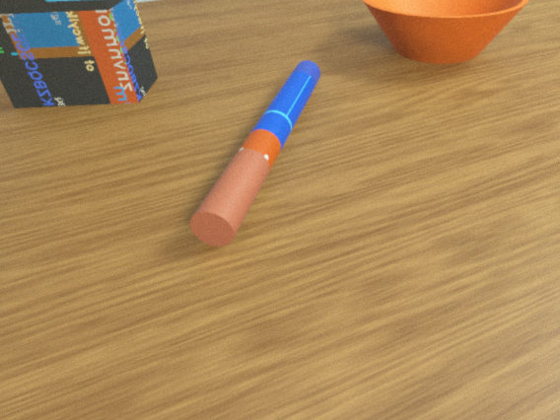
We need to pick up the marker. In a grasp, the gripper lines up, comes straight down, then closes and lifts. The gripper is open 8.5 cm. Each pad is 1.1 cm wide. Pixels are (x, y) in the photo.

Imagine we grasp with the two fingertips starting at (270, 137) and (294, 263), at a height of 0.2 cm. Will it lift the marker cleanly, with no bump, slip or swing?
No.
